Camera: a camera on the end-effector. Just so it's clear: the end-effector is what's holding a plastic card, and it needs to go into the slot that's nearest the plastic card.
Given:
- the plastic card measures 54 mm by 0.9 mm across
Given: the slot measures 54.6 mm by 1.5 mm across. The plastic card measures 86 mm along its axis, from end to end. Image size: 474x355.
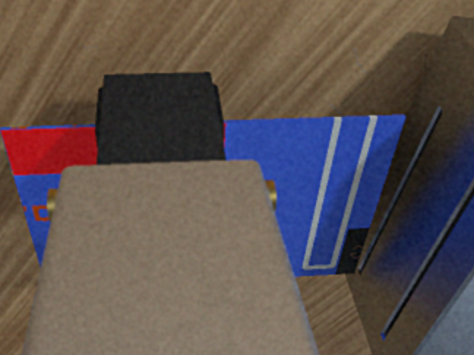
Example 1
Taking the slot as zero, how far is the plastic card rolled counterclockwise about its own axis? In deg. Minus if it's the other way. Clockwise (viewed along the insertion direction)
-2
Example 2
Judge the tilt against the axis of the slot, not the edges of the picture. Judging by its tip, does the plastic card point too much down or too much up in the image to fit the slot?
up
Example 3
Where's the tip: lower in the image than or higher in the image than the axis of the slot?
lower
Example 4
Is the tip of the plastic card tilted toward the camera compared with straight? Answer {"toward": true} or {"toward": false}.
{"toward": true}
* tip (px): (376, 204)
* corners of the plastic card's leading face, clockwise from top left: (403, 119), (404, 122), (356, 270), (355, 268)
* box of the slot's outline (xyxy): [359, 111, 439, 271]
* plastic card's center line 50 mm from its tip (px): (177, 213)
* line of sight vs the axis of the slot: 63°
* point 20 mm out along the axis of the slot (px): (319, 197)
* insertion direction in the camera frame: [0.98, 0.04, 0.18]
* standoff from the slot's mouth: 0.54 cm
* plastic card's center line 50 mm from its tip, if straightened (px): (178, 193)
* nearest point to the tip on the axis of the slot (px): (374, 200)
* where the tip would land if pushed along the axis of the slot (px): (396, 205)
